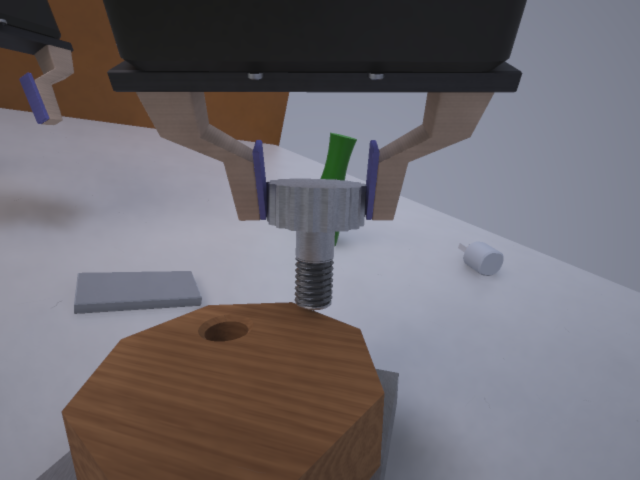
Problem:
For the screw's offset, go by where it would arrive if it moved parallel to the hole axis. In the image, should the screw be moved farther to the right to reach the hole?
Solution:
No
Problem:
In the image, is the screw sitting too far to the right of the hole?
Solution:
Yes
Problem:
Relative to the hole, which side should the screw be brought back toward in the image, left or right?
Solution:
Left
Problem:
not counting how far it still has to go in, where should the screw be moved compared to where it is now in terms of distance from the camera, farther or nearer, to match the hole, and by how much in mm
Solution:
nearer, 10.4 mm
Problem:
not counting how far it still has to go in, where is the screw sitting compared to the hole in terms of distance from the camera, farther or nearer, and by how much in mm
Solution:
farther, 10.4 mm
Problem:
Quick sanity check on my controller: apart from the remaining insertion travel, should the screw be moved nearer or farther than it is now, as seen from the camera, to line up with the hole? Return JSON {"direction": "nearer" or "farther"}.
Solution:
{"direction": "nearer"}
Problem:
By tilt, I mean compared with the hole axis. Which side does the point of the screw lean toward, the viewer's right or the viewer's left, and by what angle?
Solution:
The viewer's left, 2°
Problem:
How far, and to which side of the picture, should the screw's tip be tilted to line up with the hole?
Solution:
2° to the right
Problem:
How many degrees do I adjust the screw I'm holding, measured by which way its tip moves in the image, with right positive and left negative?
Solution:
2°
